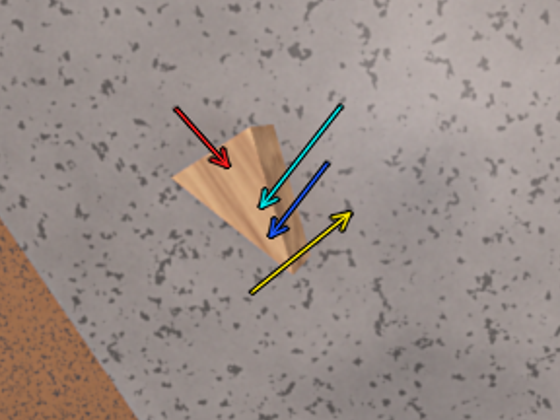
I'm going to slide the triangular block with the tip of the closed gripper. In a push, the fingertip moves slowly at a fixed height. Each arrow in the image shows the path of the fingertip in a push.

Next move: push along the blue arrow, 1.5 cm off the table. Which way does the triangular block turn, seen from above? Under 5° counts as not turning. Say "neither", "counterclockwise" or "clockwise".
clockwise
